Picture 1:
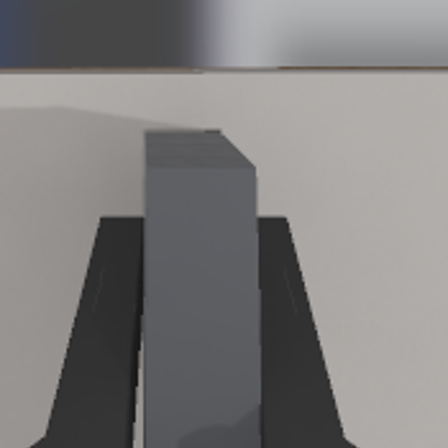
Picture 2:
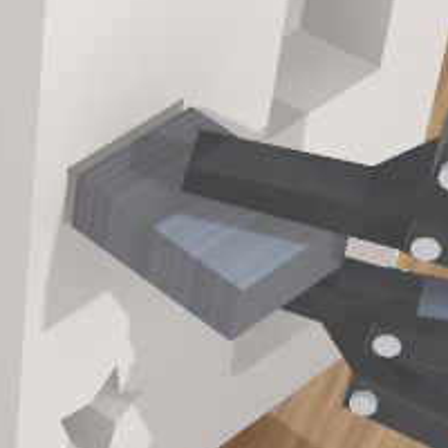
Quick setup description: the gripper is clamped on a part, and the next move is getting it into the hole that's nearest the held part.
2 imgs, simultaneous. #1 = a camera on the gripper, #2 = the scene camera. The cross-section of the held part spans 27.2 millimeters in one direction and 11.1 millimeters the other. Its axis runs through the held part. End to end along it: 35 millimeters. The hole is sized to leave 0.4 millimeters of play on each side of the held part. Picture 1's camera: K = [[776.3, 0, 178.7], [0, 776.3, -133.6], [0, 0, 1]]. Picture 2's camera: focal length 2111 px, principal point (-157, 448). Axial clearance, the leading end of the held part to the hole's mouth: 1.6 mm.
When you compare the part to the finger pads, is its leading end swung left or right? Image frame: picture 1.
left
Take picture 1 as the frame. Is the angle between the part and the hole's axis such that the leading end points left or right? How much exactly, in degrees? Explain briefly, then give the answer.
Leading end at (183, 234)
30 mm back along its center line: (198, 299)
If it were straight, that would be at (214, 301)
The difference has a component of 15.9 px left
At about 9.55 px/mm, that's 15.9 / 9.55 = 1.7 mm
Its tail end leans asin(1.7 / 30) = 3° that way, so its leading end points right
=> right, 3 degrees
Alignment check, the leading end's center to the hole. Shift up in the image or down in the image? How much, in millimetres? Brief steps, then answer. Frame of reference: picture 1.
Leading end at (183, 234), hole at (182, 231)
Gap along the axis ≈ 1.6 mm
Pushed straight in, it lands at (182, 231)
Its miss has a component of 0.2 px down in the image
Scale that way ≈ 7.55 px/mm
Offset = 0.2 / 7.55 = 0.0 mm
=> 0.0 mm
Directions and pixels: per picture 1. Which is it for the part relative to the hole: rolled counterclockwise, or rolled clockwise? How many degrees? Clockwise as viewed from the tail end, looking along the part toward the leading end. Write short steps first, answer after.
Across its leading end, its midline runs from (143, 234) to (222, 234)
Matched to the hole, that would run from (143, 234) to (222, 234)
So it's rolled about 0°
=> 0 degrees
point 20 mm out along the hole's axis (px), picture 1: (200, 270)
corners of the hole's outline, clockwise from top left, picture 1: (141, 129), (221, 128), (224, 338), (139, 342)
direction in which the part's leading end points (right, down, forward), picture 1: [-0.05, 0.23, 0.97]
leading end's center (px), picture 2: (131, 165)
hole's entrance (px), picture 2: (123, 160)
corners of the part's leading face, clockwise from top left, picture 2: (77, 174), (191, 105), (181, 156), (70, 225)
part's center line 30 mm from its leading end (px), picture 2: (268, 259)
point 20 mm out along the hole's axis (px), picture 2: (214, 217)
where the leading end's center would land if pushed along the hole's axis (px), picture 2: (124, 160)
